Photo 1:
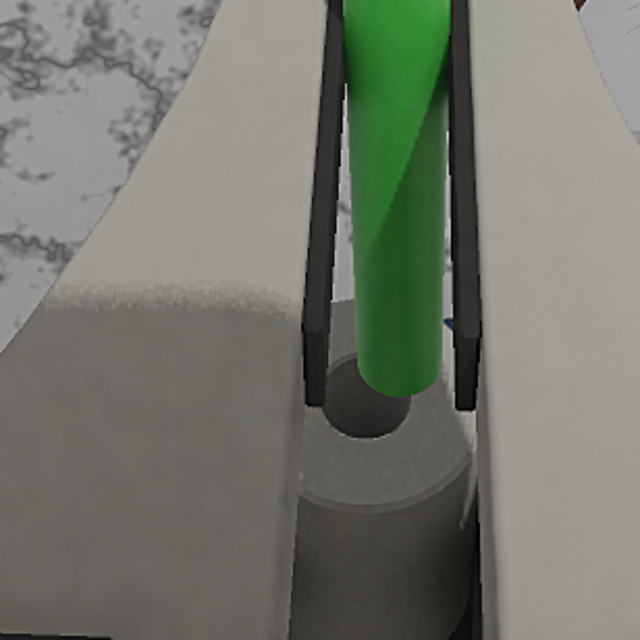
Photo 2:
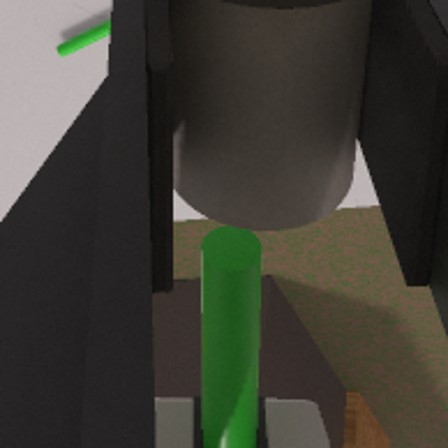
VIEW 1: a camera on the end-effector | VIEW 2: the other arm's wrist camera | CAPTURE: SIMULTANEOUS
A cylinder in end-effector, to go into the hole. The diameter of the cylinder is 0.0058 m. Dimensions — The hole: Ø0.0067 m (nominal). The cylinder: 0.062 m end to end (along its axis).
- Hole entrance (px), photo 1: (365, 394)
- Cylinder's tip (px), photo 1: (399, 358)
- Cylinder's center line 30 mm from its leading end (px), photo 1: (396, 30)
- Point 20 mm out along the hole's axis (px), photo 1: (365, 210)
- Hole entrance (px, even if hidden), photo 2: (258, 163)
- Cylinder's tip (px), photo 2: (231, 247)
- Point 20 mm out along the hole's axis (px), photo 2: (250, 314)
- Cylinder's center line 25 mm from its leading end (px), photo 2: (229, 423)
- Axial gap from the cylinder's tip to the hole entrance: 8 mm
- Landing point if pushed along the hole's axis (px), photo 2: (234, 182)
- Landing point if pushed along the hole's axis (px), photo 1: (397, 427)

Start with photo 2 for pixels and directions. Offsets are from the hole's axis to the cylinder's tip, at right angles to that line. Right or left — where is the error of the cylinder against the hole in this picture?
Left

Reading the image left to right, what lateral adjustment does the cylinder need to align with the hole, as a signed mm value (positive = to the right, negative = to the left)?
+2 mm

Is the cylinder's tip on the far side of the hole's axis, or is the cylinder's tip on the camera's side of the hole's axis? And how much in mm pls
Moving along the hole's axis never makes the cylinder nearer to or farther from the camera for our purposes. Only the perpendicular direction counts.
Camera's side, 3 mm

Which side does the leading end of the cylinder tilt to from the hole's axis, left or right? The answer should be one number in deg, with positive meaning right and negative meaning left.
-1

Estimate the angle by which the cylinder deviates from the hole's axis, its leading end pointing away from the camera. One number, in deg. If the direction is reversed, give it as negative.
0
